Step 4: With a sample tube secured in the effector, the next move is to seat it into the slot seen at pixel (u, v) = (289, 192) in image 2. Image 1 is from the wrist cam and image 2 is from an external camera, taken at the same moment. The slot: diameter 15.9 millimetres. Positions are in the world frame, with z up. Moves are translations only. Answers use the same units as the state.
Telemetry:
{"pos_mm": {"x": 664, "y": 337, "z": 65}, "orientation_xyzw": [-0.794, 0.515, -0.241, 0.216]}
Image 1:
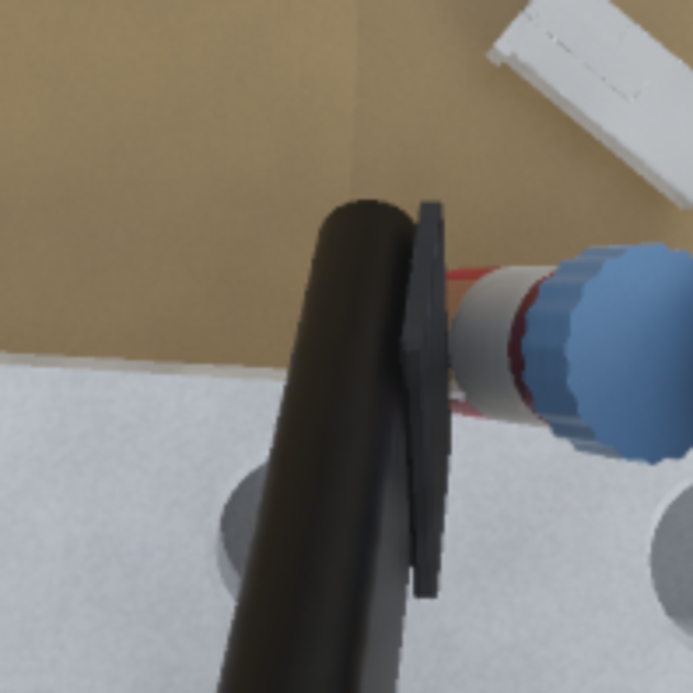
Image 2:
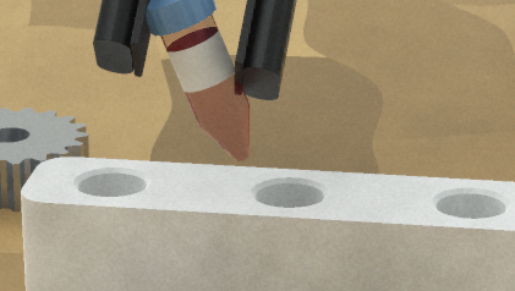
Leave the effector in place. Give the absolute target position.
{"x": 664, "y": 337, "z": 65}

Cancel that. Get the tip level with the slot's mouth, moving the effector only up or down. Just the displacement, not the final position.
{"x": 0, "y": 0, "z": -16}

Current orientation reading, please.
[-0.794, 0.515, -0.241, 0.216]
